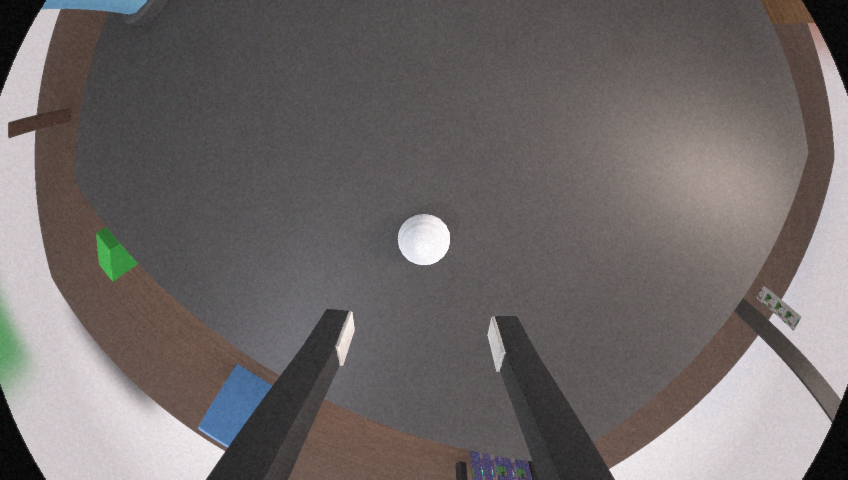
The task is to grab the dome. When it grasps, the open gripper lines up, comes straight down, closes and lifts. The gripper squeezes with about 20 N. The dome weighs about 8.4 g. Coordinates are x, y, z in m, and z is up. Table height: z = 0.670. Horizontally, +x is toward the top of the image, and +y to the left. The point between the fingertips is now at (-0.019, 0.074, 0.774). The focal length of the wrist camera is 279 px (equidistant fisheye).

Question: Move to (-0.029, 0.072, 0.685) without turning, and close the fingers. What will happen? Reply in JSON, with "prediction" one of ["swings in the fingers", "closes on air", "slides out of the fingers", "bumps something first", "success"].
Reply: {"prediction": "slides out of the fingers"}

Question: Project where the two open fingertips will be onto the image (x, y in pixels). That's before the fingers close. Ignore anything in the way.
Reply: (388, 248) and (465, 251)

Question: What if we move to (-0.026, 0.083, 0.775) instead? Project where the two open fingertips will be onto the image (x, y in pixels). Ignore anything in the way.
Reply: (335, 333) and (466, 340)

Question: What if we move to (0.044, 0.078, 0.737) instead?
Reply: (352, 145) and (476, 148)

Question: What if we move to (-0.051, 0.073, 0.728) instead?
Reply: (380, 313) and (471, 316)

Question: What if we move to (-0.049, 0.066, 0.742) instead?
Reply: (389, 326) and (487, 328)

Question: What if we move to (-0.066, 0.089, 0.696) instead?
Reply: (365, 302) and (440, 305)

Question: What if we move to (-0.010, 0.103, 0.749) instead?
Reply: (305, 268) and (417, 274)

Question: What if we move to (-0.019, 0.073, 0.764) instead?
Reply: (361, 306) and (488, 311)

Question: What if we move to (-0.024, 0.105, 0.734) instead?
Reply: (316, 277) and (414, 283)
